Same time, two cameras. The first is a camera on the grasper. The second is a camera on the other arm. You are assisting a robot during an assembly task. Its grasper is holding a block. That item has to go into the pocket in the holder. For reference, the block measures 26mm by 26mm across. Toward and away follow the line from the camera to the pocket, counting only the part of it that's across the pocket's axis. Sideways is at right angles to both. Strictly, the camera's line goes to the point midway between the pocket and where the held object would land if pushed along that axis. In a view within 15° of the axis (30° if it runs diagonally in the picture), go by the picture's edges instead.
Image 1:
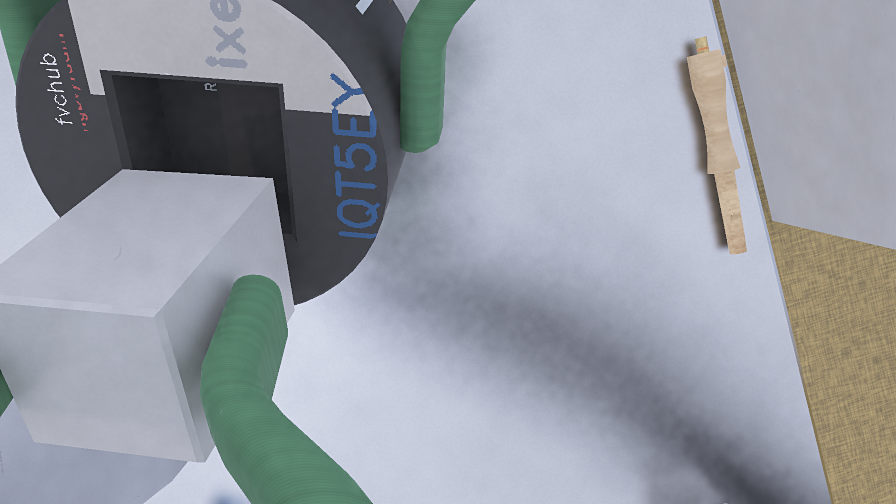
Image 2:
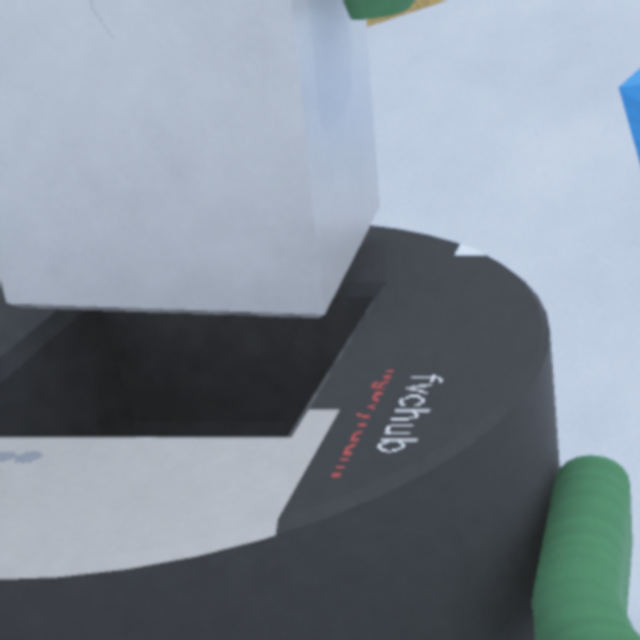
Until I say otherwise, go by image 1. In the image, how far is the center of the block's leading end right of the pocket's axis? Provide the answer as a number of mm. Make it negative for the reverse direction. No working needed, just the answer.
9.0
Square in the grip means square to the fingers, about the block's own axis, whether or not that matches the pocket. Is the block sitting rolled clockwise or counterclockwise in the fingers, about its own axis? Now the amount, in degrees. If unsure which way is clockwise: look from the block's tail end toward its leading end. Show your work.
Across its leading end, its midline runs from (148, 235) to (282, 245)
Square in the fingers, that would run from (148, 235) to (282, 245)
So it's rolled about 0°
=> 0 deg
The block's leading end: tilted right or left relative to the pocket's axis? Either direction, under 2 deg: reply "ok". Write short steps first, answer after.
Leading end at (214, 240)
30 mm back along its center line: (116, 352)
If it were straight, that would be at (132, 357)
The difference has a component of 15.1 px left
At about 7.62 px/mm, that's 15.1 / 7.62 = 2.0 mm
Its tail end leans asin(2.0 / 30) = 4° that way, so its leading end points right
=> right
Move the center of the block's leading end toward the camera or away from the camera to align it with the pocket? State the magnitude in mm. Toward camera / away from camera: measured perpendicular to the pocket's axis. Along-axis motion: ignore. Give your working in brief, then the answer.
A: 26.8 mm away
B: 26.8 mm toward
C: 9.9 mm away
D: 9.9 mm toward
Image 1: leading end at (214, 240), pocket at (204, 161)
Image 2: leading end at (216, 255), pocket at (177, 349)
Let g be the gap along the axis, d the offset away from image 1's camera, and s the offset to the right in image 1
s ≈ 9.0 mm
In image 1 it looks 9.4 mm out along the axis: 0.58 g + 0.81 d - 0.05 s = 9.4
In image 2 it looks 8.0 mm out along the axis: 0.91 g + 0.17 d + 0.38 s = 8.0
Solving: g = 3.2 mm, d = 9.9 mm
=> D
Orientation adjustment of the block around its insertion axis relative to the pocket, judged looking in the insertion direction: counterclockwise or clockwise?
clockwise
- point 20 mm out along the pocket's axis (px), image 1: (150, 223)
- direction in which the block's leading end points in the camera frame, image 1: [0.17, -0.52, 0.84]
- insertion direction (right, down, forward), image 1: [0.10, -0.54, 0.84]
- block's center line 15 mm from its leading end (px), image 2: (192, 100)
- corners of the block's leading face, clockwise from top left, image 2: (21, 307), (131, 204), (372, 214), (318, 317)
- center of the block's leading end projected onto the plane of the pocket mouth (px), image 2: (223, 287)
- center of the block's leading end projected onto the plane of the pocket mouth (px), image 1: (221, 230)
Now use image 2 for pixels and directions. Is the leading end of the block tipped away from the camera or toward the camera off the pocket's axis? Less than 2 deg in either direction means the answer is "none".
away
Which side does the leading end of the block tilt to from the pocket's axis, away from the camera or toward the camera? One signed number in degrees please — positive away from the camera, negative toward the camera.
3
